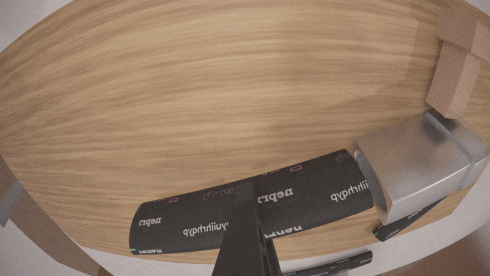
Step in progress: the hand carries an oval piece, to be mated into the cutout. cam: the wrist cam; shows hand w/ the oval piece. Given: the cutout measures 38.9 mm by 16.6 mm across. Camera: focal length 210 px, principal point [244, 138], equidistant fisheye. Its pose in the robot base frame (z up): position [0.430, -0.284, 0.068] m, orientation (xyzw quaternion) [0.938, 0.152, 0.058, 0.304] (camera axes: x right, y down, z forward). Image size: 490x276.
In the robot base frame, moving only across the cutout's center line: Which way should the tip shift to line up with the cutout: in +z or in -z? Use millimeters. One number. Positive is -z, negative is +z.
-0.6

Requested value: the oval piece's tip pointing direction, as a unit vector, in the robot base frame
[0.79, 0.61, -0.03]

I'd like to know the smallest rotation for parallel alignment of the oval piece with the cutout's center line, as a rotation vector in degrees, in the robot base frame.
[1, -1, 0]

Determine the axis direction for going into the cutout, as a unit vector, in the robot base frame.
[0.79, 0.61, 0.00]

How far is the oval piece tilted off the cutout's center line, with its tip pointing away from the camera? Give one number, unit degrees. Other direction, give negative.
1

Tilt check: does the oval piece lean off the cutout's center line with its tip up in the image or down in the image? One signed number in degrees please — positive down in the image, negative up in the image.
-1

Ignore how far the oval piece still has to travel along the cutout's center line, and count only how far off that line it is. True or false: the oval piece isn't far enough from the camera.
True

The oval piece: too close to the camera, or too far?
Too close

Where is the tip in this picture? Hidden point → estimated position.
[357, 175]

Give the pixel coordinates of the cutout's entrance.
[369, 179]

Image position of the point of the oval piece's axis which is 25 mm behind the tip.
[307, 192]

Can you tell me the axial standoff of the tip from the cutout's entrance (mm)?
7.1

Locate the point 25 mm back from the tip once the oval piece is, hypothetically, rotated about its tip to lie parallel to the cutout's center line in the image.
[307, 190]

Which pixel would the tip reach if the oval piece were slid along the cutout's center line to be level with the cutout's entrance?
[370, 171]

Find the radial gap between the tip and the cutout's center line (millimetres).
6.0
